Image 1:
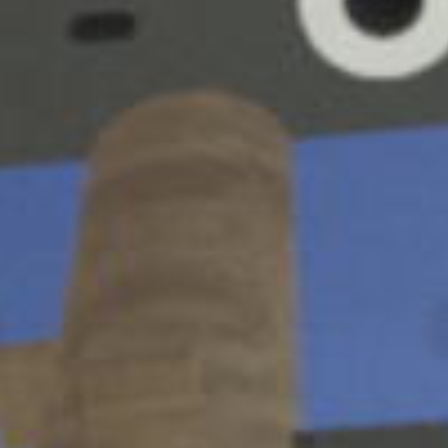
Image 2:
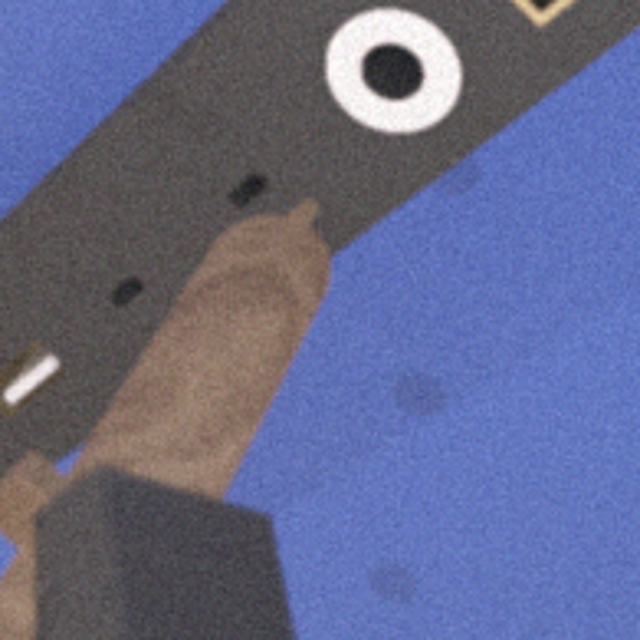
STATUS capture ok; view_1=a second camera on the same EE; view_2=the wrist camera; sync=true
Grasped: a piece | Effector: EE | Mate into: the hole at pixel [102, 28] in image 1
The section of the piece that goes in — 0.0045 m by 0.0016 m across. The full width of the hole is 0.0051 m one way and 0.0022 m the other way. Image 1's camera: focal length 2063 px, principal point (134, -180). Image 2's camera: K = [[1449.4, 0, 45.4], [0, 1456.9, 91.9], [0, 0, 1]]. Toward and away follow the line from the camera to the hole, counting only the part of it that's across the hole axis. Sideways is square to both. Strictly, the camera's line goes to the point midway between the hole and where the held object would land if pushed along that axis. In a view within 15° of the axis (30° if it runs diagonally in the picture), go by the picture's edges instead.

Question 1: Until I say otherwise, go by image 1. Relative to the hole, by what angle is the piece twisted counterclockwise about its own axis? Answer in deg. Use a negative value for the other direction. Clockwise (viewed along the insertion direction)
3.7

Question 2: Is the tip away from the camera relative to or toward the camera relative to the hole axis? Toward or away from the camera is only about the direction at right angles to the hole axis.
away

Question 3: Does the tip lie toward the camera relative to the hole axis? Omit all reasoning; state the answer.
no

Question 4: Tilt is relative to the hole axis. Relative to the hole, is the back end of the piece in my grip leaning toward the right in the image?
No
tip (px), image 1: (194, 100)
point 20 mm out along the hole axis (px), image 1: (92, 149)
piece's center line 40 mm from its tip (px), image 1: (171, 426)
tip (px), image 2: (300, 214)
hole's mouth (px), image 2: (247, 192)
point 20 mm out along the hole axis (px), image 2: (179, 301)
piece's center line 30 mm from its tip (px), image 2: (185, 415)
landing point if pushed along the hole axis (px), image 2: (317, 184)
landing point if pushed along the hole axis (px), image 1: (194, 66)

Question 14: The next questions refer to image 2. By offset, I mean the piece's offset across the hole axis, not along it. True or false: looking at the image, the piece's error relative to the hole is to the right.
True

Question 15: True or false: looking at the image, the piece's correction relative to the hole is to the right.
False
